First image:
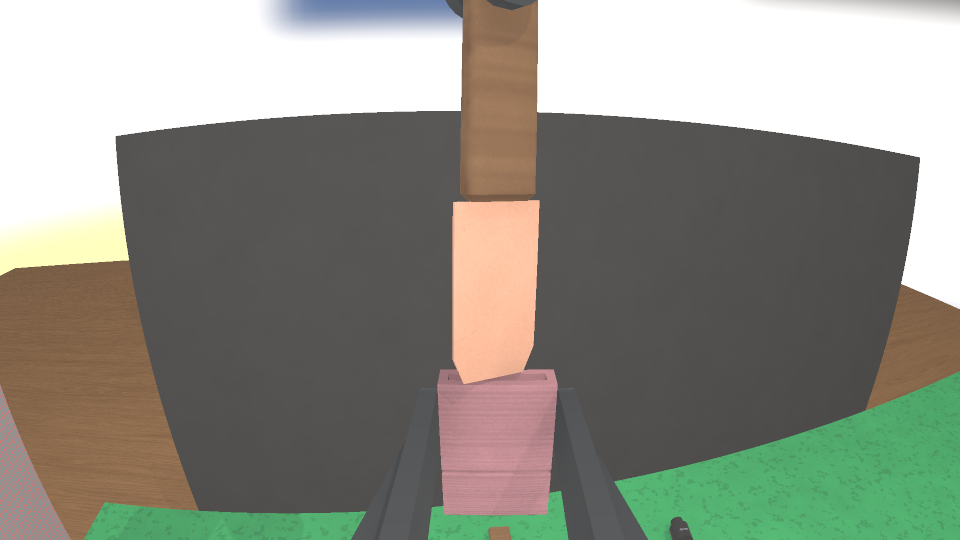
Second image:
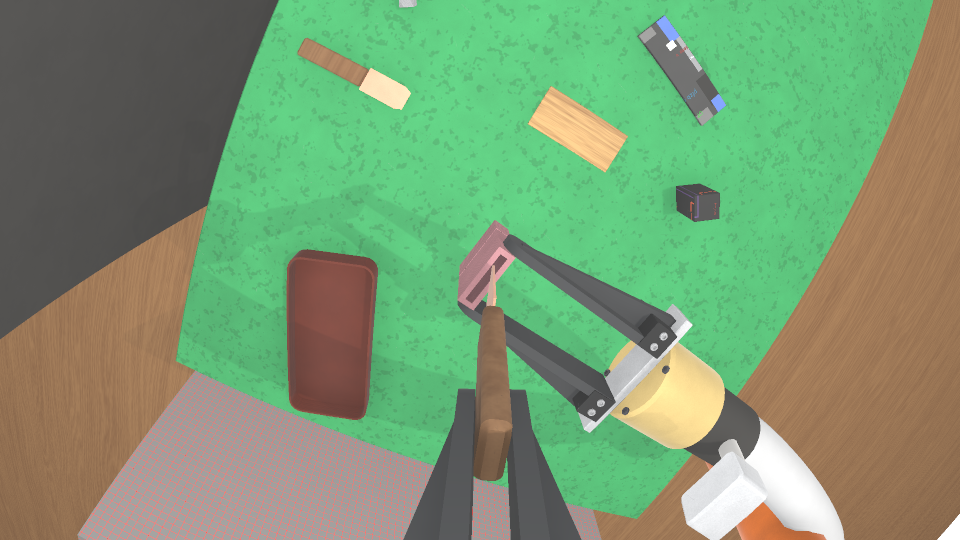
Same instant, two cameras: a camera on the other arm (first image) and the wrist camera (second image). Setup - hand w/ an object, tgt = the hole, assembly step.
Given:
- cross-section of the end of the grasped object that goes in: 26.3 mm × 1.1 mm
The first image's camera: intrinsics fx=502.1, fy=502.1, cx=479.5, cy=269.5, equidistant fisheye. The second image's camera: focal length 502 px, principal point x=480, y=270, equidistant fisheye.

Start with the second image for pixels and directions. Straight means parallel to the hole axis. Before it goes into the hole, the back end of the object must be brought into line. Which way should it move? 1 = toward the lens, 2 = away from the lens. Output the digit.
2
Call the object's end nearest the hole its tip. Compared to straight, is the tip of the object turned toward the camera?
No
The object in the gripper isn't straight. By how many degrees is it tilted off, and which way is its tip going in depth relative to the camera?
2.7°, tip away from the camera
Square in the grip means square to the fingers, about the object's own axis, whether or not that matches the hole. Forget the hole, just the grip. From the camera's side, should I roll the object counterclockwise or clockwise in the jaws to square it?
counterclockwise
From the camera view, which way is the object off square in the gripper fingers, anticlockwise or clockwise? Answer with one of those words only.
clockwise
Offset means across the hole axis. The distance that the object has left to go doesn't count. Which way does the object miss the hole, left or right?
right
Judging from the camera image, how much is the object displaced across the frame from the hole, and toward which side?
2 mm toward the right
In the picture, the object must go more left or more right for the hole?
More left
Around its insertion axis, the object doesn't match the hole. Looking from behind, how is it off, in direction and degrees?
Counter-clockwise by 29.0°
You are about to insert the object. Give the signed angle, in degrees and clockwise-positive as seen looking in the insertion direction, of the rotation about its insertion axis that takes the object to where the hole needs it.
+29.0°
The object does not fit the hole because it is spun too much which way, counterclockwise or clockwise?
counterclockwise
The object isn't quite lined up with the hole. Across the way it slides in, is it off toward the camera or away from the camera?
away
